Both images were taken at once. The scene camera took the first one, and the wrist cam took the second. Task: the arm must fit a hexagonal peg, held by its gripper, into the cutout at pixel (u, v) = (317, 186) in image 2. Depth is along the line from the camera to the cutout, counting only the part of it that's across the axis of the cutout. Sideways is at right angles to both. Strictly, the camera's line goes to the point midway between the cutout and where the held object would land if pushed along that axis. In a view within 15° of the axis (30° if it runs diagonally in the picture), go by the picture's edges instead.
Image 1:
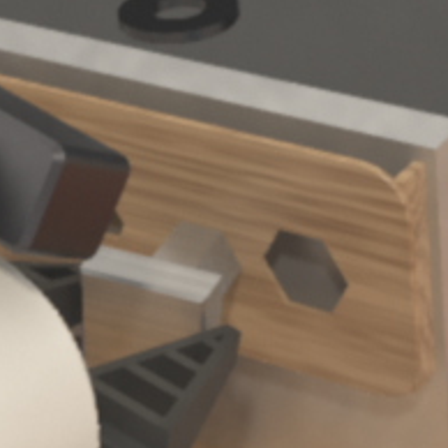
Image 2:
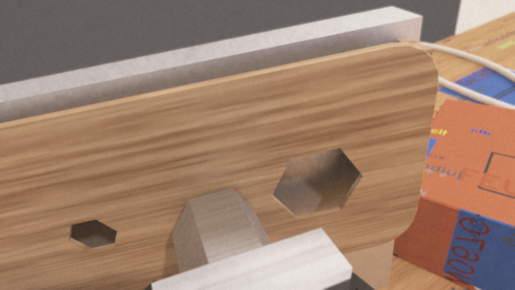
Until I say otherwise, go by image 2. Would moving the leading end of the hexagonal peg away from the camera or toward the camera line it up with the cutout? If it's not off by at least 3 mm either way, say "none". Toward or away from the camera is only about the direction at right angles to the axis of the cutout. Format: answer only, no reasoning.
none
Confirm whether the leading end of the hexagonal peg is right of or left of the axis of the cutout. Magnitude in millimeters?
30.0 mm left
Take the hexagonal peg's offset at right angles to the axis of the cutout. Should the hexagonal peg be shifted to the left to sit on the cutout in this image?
No
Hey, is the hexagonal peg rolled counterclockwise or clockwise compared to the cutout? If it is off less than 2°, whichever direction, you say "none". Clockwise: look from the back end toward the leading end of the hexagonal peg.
clockwise
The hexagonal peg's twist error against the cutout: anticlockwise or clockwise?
The twist error is clockwise.
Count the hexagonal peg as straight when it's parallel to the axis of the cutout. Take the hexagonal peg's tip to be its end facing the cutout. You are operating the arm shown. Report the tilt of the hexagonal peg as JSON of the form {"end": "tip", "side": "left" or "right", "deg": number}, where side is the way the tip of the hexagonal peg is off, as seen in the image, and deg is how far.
{"end": "tip", "side": "left", "deg": 13}
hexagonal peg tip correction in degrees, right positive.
13
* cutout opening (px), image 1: (303, 273)
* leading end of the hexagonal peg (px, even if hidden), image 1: (201, 256)
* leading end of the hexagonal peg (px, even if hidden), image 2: (214, 220)
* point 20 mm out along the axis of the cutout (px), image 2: (344, 242)
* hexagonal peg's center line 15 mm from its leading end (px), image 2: (230, 263)
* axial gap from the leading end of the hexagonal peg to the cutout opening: 2.5 mm
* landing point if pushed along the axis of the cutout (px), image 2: (213, 214)
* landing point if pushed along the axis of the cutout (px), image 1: (206, 252)
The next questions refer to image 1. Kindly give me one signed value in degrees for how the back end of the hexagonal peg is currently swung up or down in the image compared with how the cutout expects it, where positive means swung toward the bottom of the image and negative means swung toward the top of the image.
+9°
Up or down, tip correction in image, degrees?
Down 9°
